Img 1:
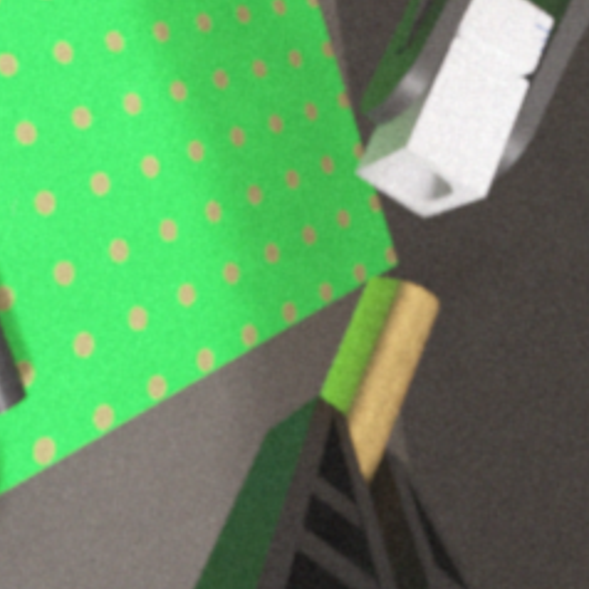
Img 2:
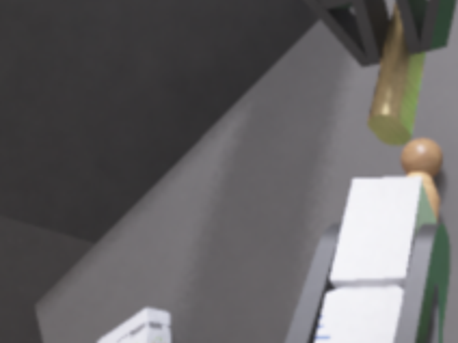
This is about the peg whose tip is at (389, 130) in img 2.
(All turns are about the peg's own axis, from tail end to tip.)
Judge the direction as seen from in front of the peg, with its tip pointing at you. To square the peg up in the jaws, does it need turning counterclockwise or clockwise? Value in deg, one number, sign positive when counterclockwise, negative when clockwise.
0
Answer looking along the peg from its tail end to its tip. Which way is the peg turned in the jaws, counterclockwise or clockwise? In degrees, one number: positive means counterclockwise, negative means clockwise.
0
